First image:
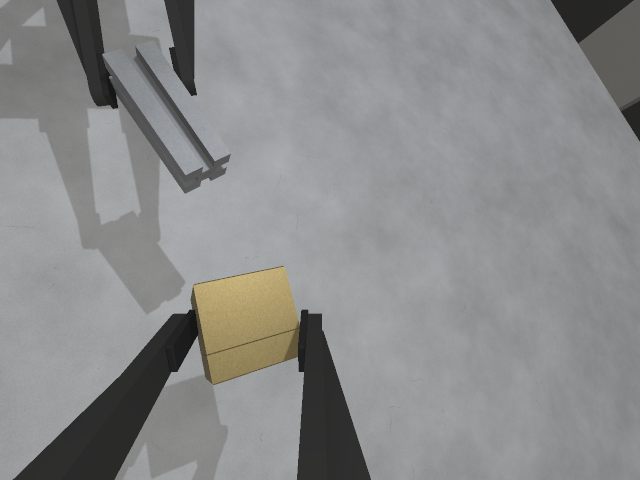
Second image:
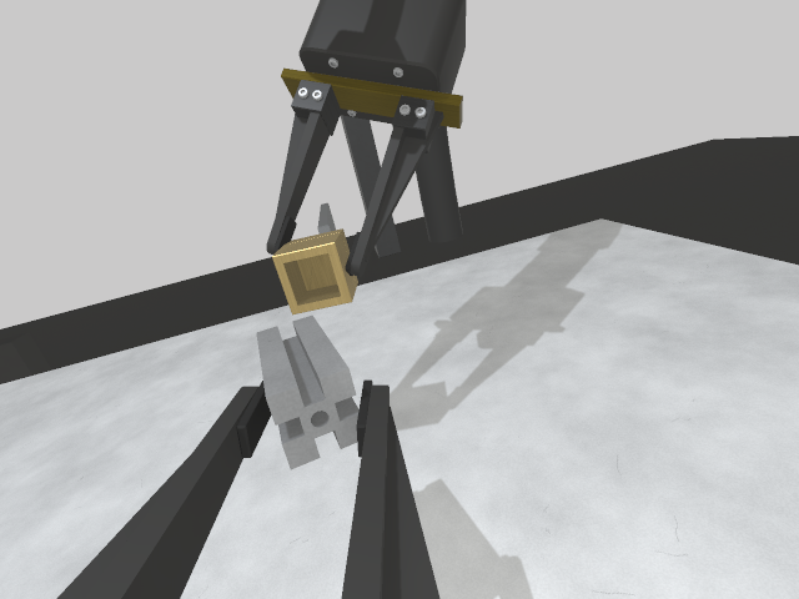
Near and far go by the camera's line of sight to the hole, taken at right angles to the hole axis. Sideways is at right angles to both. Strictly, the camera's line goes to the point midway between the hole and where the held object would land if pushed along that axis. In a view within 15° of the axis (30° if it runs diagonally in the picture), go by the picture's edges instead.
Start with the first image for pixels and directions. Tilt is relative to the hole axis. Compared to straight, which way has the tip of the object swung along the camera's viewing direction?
Away from the camera
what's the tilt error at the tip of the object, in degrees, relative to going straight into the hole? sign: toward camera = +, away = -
-7.8°
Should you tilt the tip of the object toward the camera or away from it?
toward
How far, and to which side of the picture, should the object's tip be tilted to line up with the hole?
21.4° to the left
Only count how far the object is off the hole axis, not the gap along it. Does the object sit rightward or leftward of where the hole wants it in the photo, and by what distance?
Leftward, 1.3 mm
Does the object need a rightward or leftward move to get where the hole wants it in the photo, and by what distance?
Rightward, 1.3 mm
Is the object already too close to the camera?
No
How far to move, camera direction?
9.8 mm toward the camera.
